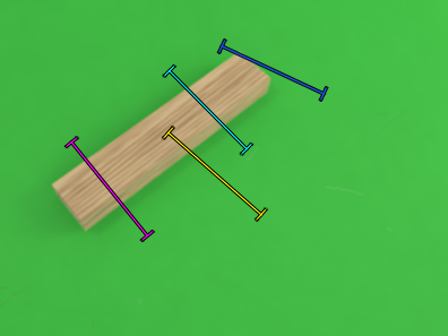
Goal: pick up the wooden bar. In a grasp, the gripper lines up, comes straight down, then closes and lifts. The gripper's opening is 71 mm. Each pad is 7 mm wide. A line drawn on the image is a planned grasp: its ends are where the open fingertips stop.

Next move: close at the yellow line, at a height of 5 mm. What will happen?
A finger hits the wooden bar on the way in.
